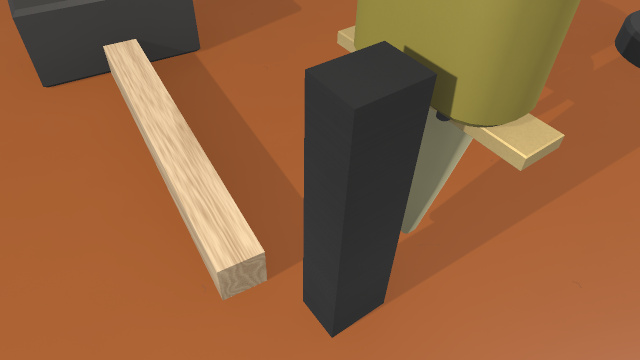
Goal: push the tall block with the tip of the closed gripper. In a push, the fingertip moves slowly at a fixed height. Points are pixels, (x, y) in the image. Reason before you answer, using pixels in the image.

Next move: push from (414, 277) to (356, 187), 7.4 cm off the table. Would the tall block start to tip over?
Center of mass: (353, 214)
The push is 7.4 cm up, and the edge of the base is 1.3 cm past the center of mass.
Tipping takes table friction over about 0.2, and most tables have more.
Answer: Yes.
